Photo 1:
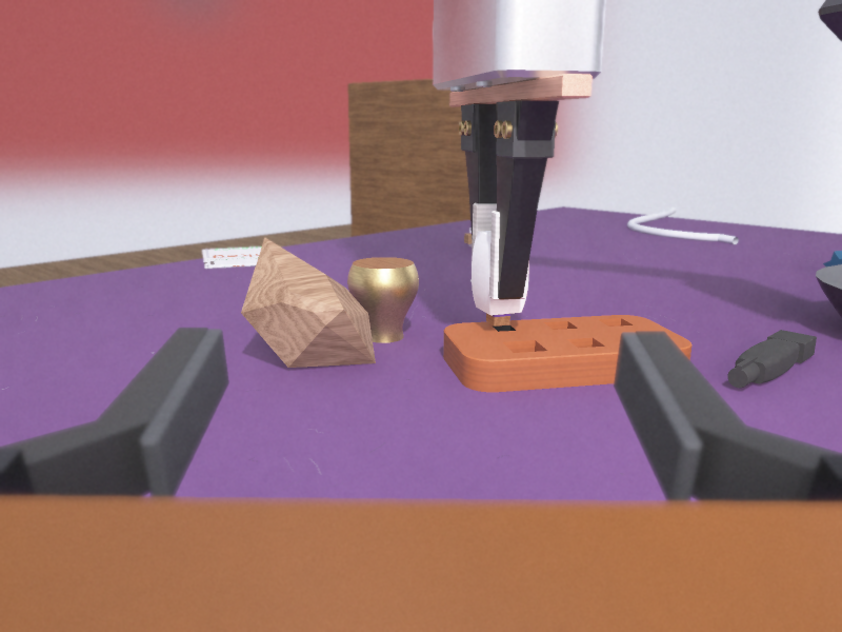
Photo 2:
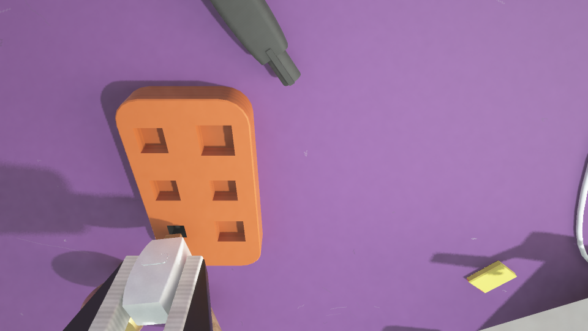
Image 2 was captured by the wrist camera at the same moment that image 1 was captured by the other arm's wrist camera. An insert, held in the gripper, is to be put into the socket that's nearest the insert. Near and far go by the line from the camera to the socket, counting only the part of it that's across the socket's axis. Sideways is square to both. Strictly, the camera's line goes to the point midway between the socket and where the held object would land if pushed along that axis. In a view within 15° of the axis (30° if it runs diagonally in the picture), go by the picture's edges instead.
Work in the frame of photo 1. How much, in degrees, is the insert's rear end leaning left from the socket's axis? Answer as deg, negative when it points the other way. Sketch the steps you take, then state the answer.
Tip at (497, 323)
10 mm back along its center line: (498, 297)
If it were straight, that would be at (498, 297)
The difference has a component of 0.0 px right
At about 2.71 px/mm, that's 0.0 / 2.71 = 0.0 mm
Its rear end leans asin(0.0 / 10) = 0° that way
=> 0

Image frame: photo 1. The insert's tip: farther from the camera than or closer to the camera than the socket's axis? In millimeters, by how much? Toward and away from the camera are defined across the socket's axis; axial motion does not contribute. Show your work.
Photo 1: tip at (497, 323), socket at (504, 328)
Photo 2: tip at (176, 239), socket at (177, 231)
Let g be the gap along the axis, d the offset away from photo 1's camera, and s the offset to the right in photo 1
s ≈ -2.4 mm
In photo 1 it looks 1.8 mm out along the axis: 0.96 g + 0.28 d = 1.8
In photo 2 it looks 0.8 mm across the axis (right is positive): -0.99 d - 0.12 s = 0.8
Solving: g = 2.0 mm, d = -0.5 mm
=> Closer, 0.5 mm

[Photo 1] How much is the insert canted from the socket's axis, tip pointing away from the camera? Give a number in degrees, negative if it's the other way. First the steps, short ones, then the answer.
If it were straight, the insert would be seen about 74° from end-on
It's seen about 74° from end-on
Its rear end leans 74 - 74 = 0°
=> 0
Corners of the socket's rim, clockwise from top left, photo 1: (492, 326), (510, 325), (516, 330), (497, 331)
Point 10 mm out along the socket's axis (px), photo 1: (505, 302)
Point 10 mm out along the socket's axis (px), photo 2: (170, 250)
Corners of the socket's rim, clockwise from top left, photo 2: (166, 225), (184, 225), (187, 237), (170, 237)
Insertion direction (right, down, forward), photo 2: [0.00, -0.58, 0.82]
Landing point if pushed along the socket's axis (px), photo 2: (177, 235)
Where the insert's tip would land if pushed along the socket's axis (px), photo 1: (497, 328)

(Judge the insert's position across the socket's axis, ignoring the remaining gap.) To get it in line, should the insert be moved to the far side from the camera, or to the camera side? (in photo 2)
To the camera side, 2.3 mm.

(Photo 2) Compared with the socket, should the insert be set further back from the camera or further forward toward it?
Further forward

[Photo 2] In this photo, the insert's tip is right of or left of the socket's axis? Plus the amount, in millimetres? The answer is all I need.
Right, 0.7 mm
